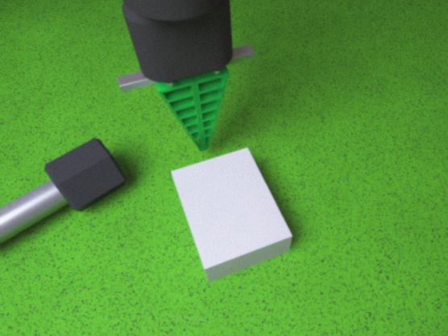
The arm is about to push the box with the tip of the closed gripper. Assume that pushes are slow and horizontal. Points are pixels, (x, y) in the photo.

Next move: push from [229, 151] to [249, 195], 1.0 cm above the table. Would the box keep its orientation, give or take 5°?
No
